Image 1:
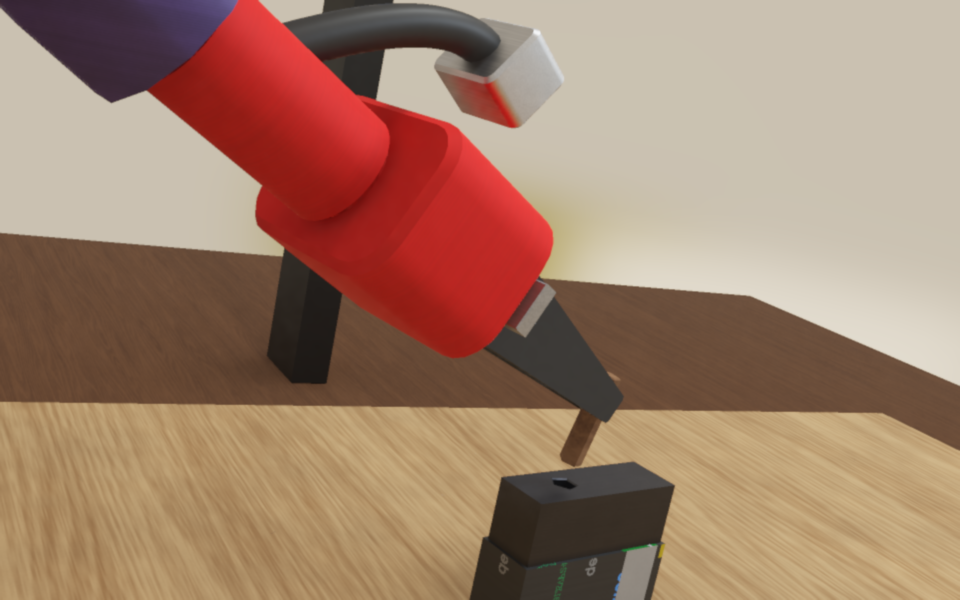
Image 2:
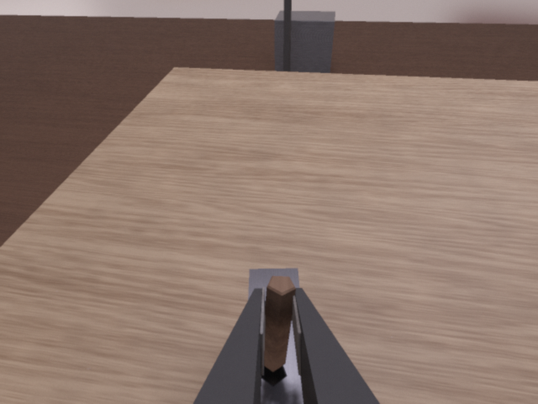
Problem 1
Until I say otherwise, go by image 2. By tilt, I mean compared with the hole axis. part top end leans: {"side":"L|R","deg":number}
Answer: {"side":"R","deg":5.2}

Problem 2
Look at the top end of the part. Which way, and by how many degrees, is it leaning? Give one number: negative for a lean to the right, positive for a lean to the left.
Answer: -5.2°

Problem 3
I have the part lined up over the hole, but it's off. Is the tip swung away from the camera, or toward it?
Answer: Toward the camera.

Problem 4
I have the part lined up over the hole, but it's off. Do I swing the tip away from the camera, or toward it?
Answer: Away from the camera.
